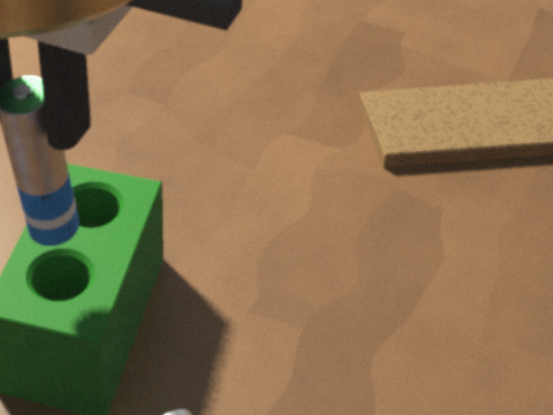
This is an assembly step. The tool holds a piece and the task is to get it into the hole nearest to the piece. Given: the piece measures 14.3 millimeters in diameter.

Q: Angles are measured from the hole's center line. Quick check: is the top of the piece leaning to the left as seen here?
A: Yes.
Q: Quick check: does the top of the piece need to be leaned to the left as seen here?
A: No.
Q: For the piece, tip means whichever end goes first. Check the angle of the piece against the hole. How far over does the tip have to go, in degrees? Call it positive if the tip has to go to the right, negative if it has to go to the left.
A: -5°
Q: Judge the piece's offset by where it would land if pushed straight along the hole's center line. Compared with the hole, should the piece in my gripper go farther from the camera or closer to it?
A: It should go farther from the camera.
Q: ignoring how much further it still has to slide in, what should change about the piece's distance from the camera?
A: make it farther
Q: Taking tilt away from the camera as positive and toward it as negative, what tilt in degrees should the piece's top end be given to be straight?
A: +3°
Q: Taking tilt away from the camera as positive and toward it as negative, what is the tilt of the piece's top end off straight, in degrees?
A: -3°
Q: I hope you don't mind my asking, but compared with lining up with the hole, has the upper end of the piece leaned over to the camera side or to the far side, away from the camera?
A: Camera side
